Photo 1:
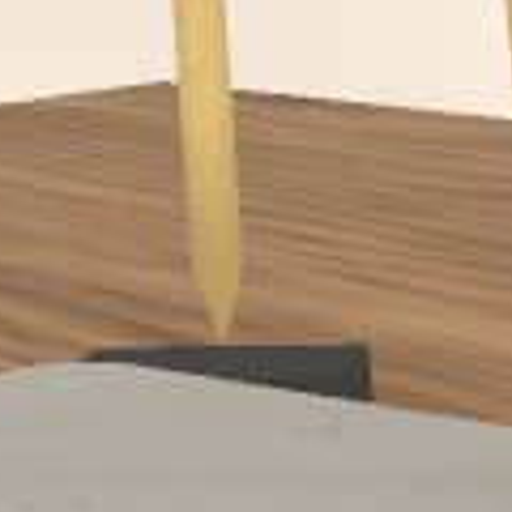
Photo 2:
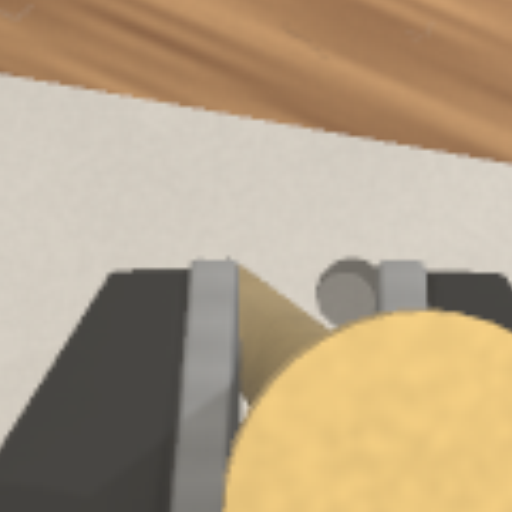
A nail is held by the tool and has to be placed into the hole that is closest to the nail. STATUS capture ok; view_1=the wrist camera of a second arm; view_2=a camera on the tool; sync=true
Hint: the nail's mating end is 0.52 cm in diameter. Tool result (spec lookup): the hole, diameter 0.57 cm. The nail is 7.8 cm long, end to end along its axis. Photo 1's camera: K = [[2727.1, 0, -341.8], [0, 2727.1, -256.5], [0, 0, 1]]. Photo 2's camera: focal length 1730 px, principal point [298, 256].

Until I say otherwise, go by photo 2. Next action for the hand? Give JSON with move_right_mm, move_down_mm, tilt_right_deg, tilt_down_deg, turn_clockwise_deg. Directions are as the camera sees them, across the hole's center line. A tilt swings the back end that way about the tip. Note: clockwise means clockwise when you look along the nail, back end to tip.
{"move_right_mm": 10.1, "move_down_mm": 0.0, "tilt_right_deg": -7, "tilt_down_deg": -6, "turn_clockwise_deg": 0}

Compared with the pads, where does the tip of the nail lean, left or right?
left

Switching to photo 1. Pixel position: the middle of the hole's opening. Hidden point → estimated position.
[315, 433]

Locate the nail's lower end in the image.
[222, 337]

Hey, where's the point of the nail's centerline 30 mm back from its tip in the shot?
[202, 51]

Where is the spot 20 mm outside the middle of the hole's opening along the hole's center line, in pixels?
[293, 231]

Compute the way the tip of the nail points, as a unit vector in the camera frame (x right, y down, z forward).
[0.10, 0.99, 0.13]

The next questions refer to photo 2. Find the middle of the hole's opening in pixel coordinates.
[352, 294]

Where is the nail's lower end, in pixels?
[217, 290]

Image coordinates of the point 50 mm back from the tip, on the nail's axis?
[302, 381]

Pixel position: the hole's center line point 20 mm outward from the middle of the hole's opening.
[360, 285]

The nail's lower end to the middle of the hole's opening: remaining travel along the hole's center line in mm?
9 mm

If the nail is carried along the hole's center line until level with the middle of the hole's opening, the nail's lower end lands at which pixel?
[223, 294]

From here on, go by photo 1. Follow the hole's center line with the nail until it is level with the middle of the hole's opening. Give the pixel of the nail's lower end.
[231, 423]

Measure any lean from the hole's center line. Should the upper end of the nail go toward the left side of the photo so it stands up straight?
Yes

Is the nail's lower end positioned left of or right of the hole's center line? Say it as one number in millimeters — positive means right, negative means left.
-8

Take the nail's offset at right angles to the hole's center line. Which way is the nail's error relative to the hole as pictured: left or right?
Left
